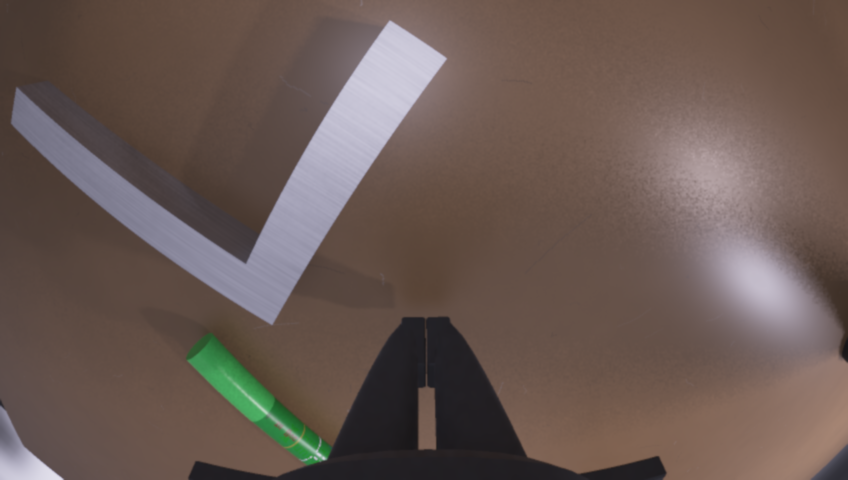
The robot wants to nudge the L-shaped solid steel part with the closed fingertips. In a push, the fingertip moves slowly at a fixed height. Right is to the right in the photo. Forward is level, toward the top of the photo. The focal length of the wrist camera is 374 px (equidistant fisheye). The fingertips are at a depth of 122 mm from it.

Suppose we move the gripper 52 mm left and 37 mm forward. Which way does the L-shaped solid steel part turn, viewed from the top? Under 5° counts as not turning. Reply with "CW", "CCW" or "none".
none

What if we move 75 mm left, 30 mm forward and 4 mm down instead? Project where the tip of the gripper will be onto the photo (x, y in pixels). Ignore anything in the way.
(207, 242)
